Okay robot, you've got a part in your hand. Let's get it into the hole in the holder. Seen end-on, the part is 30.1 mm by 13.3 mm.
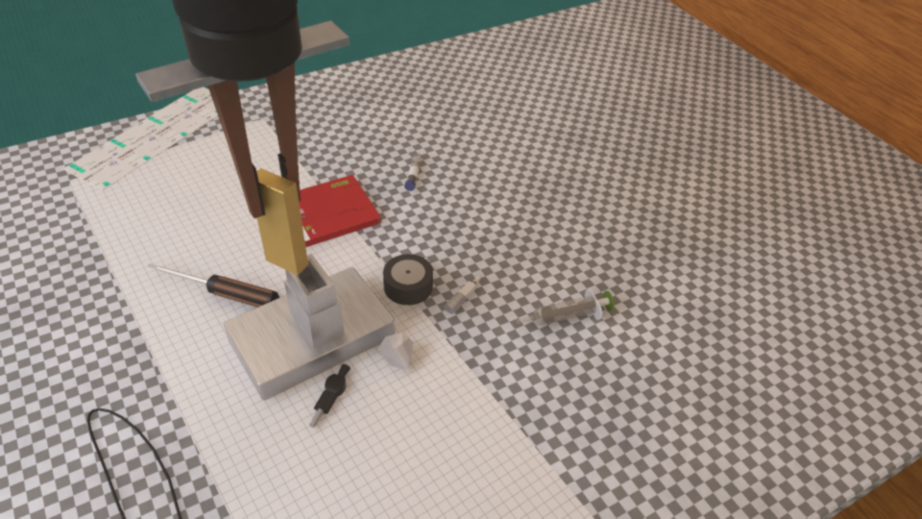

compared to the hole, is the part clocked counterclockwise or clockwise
counterclockwise

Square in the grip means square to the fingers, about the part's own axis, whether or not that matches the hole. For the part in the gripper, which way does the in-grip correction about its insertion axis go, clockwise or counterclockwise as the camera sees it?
clockwise

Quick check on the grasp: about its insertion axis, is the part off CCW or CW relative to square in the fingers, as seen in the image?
CCW

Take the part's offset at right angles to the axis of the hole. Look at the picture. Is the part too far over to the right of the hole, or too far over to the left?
left

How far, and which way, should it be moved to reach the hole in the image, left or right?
15 mm right
